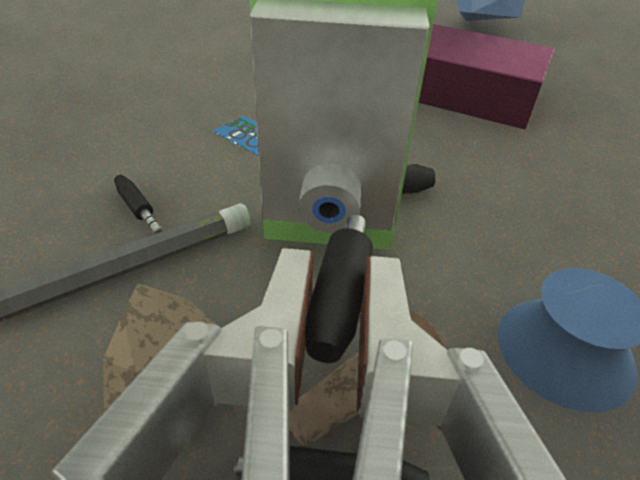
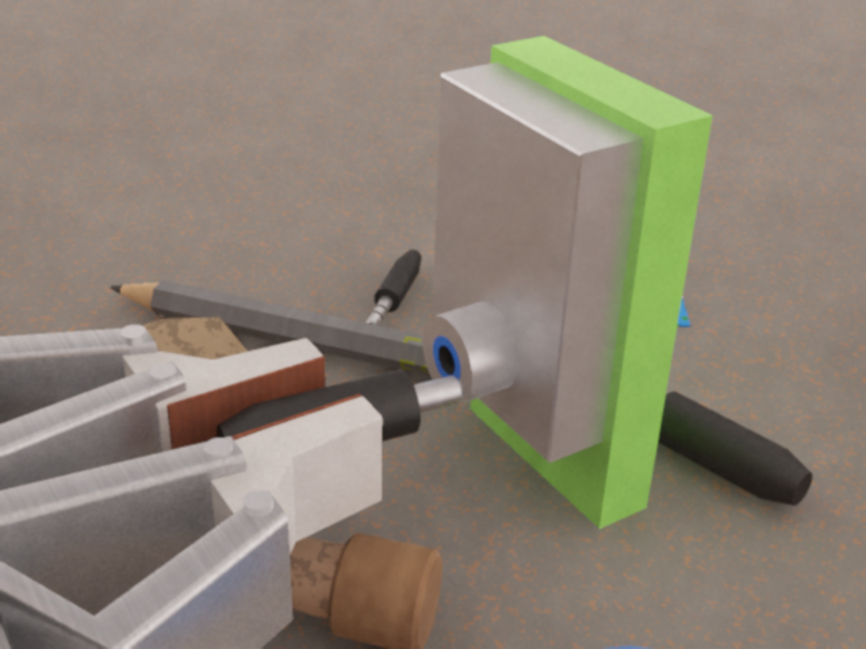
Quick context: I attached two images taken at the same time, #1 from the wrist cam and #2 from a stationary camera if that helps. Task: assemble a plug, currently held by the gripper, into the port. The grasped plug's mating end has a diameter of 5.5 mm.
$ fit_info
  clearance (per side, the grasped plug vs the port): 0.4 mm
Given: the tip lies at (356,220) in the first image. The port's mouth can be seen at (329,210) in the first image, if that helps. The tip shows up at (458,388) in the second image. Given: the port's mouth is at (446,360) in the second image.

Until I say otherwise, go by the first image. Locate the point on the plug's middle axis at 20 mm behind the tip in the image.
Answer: (344,268)

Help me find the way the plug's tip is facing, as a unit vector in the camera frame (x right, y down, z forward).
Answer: [0.21, -0.66, 0.72]

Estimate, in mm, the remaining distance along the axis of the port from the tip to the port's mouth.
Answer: 2.7 mm

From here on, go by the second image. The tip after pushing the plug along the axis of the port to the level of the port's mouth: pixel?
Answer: (470,384)

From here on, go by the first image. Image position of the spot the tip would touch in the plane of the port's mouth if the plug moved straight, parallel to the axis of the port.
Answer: (357,214)

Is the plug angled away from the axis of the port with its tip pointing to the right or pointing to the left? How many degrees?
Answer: 7° right

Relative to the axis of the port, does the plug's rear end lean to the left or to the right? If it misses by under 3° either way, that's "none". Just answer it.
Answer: left

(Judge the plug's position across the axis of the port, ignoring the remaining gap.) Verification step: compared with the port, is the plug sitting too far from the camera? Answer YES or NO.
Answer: YES

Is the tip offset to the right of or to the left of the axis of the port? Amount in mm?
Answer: 8.4 mm right

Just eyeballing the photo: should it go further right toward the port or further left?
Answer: It should go further left.

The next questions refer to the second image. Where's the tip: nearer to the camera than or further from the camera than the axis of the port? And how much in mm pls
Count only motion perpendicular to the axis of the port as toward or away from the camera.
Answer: 6.0 mm nearer

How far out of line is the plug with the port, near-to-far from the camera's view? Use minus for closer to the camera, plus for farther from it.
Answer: -6.0 mm

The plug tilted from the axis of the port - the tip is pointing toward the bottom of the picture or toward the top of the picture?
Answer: down

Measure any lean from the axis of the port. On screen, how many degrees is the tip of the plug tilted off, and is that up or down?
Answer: 5°, down

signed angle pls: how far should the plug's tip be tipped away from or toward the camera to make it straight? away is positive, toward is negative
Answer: +5°

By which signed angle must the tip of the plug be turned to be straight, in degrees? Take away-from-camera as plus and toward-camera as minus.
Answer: +5°
